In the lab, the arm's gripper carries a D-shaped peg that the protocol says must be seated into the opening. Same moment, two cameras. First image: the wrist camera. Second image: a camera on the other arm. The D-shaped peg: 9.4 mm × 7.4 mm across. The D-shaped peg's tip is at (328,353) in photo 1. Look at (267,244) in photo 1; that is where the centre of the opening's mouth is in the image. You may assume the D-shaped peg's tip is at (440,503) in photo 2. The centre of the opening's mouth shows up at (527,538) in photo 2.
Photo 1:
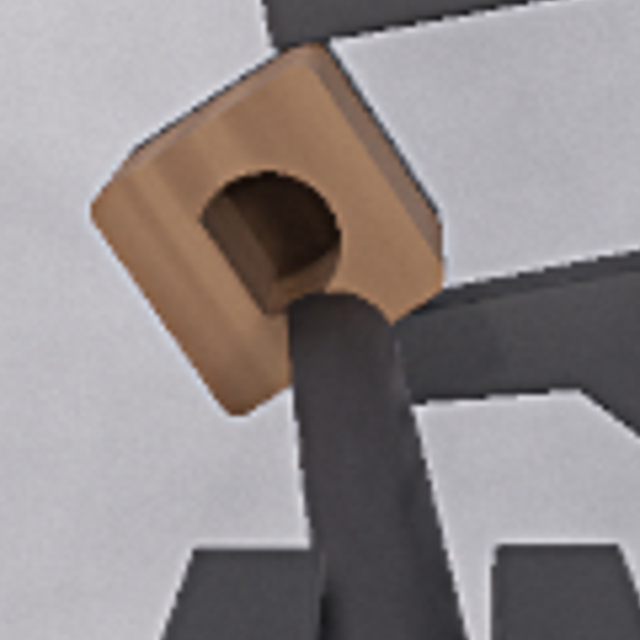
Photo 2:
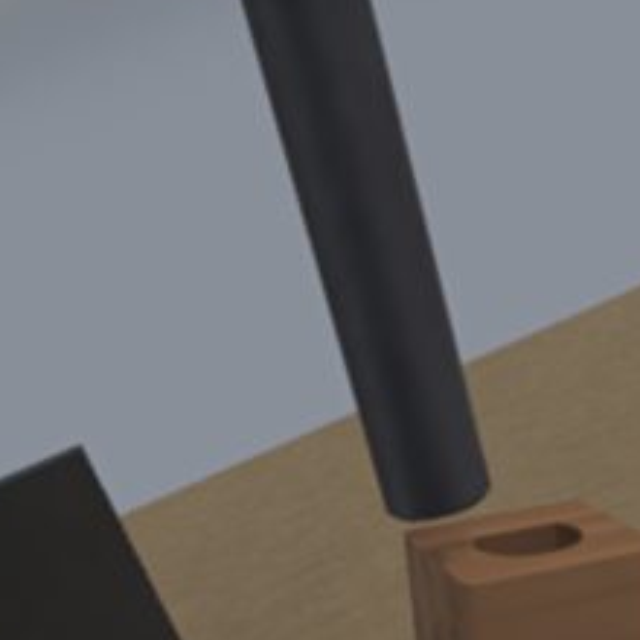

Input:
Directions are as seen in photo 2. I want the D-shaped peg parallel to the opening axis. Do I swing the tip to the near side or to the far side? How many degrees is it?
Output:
3° to the near side

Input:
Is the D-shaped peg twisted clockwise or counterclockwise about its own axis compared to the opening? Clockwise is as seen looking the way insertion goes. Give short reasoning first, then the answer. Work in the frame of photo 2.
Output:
Across its tip, its midline runs from (395,511) to (486,495)
Matched to the opening, that would run from (396,518) to (483,488)
So it's rolled about 29° clockwise
Answer: clockwise

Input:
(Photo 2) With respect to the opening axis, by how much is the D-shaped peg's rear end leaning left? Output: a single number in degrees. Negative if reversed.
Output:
9

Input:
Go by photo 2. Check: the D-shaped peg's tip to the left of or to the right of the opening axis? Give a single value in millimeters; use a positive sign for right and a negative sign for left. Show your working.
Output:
Tip at (440,503), opening at (527,538)
Gap along the axis ≈ 4.6 mm
Pushed straight in, it lands at (445,554)
Its miss has a component of 83.2 px left
Scale that way ≈ 11.24 px/mm
Offset = 83.2 / 11.24 = 7.4 mm
Answer: -7.4

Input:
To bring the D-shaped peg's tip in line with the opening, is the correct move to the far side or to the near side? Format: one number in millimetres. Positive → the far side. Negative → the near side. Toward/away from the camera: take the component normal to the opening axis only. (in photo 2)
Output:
2.6

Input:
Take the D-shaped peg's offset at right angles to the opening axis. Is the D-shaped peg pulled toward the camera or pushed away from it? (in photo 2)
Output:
pulled
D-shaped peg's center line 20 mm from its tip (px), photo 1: (347,471)
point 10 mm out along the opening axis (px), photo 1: (259,272)
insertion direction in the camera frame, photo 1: [0.02, -0.26, 0.97]
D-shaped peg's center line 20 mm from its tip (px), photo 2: (378,272)
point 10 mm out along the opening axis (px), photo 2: (519,428)
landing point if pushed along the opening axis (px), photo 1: (330,337)
